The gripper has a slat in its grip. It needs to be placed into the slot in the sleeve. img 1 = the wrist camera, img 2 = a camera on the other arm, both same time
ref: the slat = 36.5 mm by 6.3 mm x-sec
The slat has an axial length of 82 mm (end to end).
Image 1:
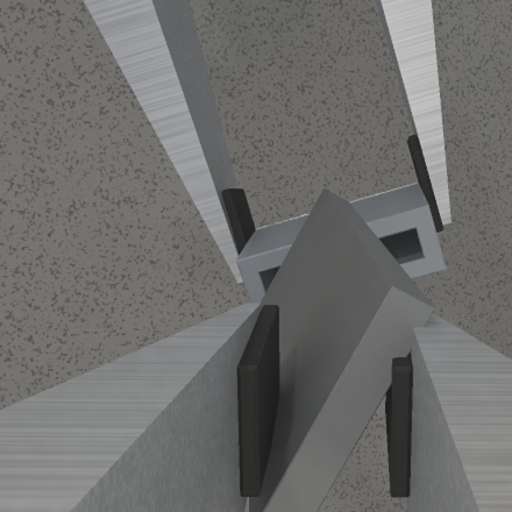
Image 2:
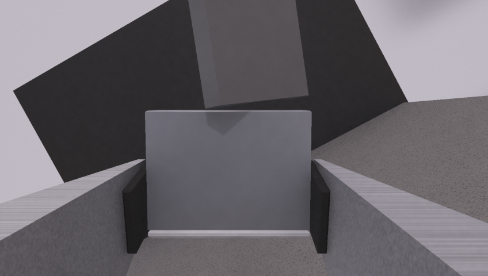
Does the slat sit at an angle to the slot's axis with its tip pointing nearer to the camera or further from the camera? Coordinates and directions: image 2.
nearer

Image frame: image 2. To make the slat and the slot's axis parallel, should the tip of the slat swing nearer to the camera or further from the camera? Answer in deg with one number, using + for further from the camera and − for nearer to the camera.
+2

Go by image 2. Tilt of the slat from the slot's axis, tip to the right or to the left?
right

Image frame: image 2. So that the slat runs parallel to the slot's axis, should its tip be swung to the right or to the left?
left

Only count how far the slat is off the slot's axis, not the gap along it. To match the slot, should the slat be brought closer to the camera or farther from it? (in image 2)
Farther

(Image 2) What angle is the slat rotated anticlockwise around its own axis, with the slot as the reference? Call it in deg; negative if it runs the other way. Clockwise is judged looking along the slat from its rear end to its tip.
+44

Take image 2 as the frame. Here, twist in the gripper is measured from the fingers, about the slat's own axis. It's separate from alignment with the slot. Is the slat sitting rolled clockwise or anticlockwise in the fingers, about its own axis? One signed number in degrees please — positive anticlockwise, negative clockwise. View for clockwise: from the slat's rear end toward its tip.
-29

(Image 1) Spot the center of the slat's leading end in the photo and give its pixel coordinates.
[296, 264]

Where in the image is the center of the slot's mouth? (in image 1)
[341, 265]

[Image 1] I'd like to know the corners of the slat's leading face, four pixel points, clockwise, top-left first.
[323, 188], [348, 201], [270, 339], [246, 327]

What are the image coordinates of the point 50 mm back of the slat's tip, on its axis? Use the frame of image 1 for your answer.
[317, 338]

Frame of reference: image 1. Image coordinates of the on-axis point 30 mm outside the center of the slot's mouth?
[337, 304]

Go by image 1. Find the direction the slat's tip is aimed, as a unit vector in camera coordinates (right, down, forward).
[-0.17, -0.20, 0.97]

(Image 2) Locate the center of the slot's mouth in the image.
[229, 110]

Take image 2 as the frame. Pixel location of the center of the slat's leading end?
[261, 101]

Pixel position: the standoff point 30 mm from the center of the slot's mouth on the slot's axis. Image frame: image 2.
[229, 6]

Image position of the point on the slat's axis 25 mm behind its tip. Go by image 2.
[248, 14]

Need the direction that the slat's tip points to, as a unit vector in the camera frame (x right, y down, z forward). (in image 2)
[0.15, 0.99, 0.05]

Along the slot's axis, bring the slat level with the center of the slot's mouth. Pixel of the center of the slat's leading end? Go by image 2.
[261, 110]

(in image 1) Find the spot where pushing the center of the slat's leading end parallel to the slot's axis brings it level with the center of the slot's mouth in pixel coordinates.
[297, 262]
